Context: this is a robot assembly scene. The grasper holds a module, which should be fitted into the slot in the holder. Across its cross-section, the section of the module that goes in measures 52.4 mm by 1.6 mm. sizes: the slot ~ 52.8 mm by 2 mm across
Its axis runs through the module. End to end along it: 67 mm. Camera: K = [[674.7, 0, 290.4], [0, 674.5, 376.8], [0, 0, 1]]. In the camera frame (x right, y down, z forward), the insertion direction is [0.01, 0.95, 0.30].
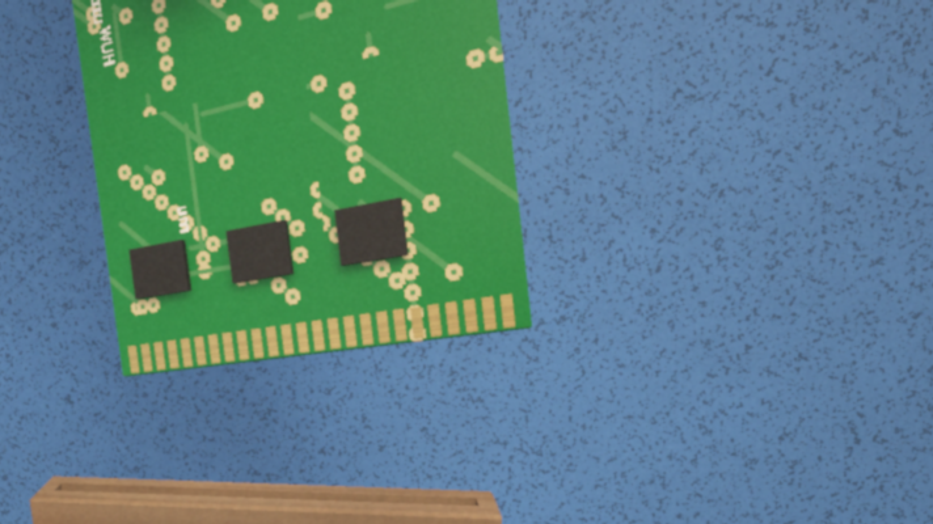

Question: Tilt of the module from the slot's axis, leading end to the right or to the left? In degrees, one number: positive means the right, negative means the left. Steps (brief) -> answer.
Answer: Leading end at [308, 354]
30 mm back along its center line: [277, 109]
If it were straight, that would be at [307, 92]
The difference has a component of 28.3 px to the left
At about 8.63 px/mm, that's 28.3 / 8.63 = 3.3 mm
Its tail end leans asin(3.3 / 30) = 6° that way, so its leading end points to the right
=> 6
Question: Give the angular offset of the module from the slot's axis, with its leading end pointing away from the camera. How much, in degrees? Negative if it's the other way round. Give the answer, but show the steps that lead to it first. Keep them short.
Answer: If it were straight, the module would be seen about 75° from end-on
It's seen about 89° from end-on
Its tail end leans 89 - 75 = 14° further from the camera, so its leading end points nearer to the camera
=> -14
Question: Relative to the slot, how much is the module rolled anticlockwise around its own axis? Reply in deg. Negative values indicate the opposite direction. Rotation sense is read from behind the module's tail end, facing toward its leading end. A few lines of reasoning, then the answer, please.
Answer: Across its leading end, its midline runs from [130, 376] to [526, 328]
Matched to the slot, that would run from [111, 379] to [520, 328]
So it's rolled about 12° clockwise
=> -12
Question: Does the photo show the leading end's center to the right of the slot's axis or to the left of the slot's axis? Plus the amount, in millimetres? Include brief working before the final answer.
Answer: Leading end at [308, 354], slot at [261, 494]
Gap along the axis ≈ 16.7 mm
Pushed straight in, it lands at [308, 478]
Its miss has a component of 47.8 px to the right
Scale that way ≈ 7.83 px/mm
Offset = 47.8 / 7.83 = 6.1 mm
=> right, 6.1 mm
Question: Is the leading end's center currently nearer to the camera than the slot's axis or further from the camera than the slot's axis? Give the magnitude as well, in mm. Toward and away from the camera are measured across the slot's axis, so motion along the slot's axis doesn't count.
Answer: further, 4.3 mm
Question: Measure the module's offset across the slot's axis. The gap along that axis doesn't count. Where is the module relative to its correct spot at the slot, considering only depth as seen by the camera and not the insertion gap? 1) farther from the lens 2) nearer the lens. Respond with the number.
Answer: 1
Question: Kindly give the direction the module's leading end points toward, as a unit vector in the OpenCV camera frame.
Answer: [0.12, 0.99, 0.04]
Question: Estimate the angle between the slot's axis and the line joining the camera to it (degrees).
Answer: 63°
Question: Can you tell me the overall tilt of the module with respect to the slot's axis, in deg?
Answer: 16°
